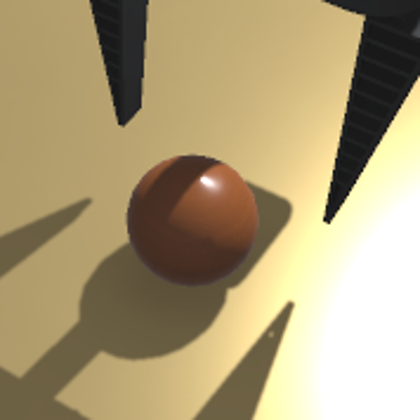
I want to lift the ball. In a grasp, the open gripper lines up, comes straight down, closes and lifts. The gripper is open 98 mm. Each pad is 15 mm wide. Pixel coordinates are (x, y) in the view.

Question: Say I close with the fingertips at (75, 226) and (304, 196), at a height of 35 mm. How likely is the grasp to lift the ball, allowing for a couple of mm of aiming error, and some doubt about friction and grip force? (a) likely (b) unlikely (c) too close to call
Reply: c
